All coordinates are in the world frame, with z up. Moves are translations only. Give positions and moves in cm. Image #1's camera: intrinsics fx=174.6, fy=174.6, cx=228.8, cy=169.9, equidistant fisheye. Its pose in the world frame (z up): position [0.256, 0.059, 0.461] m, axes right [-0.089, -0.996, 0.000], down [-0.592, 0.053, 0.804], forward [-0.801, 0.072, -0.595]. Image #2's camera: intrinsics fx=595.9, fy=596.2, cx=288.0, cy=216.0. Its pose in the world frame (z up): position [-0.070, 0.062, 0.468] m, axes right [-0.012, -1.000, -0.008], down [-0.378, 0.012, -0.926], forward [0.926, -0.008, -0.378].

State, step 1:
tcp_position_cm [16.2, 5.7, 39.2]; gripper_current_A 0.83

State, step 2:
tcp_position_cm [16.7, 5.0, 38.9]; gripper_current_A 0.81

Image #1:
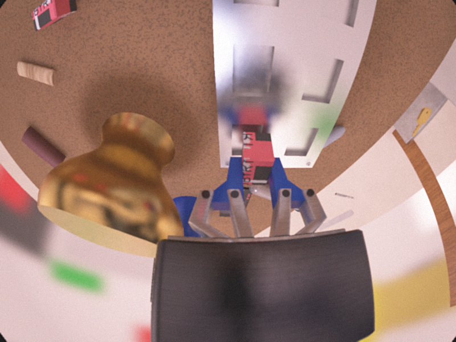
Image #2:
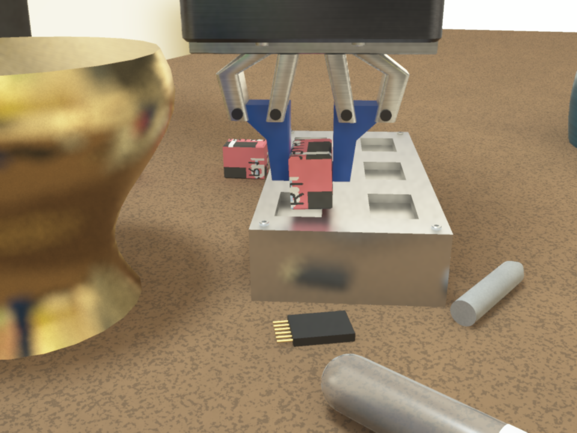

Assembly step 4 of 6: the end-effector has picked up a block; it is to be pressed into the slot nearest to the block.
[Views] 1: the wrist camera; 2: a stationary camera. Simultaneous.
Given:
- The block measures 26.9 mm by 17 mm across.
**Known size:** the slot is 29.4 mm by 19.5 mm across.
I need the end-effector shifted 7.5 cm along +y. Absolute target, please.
[16.7, 12.5, 38.9]

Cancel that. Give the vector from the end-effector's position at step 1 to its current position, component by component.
[0.5, -0.7, -0.3]
